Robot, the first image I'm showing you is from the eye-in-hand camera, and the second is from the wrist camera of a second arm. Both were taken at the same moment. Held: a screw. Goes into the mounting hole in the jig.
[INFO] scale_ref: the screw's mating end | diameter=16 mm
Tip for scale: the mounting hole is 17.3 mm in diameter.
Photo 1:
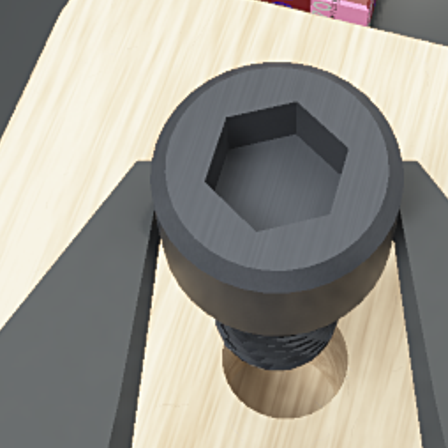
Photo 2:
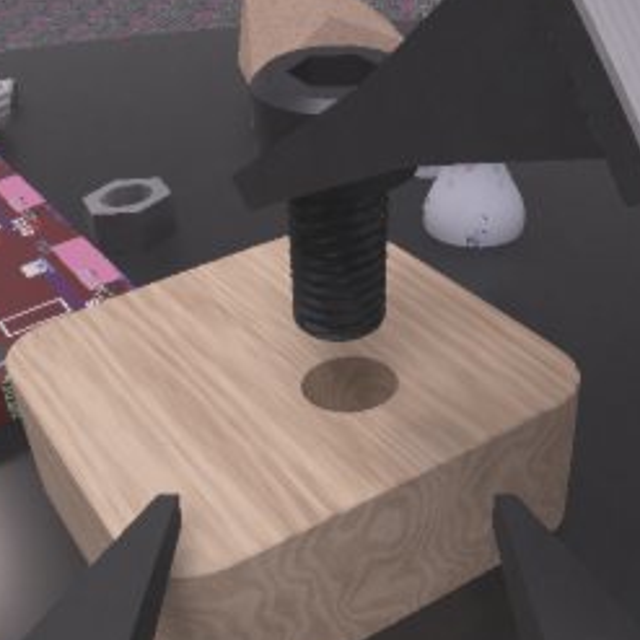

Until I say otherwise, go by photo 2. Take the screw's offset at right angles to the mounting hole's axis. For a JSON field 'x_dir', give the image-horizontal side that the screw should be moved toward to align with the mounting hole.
right
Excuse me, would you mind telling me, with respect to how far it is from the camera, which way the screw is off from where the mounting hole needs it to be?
Too near the camera
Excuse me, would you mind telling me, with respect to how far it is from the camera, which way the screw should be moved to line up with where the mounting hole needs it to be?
Farther from the camera
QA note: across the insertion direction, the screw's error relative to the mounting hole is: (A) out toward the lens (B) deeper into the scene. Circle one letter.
A
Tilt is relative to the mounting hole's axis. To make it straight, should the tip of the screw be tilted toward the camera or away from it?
The tip should be tilted 4.8° toward the camera.
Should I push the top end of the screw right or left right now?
Left
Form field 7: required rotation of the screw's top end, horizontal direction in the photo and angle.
Left, 2.6°
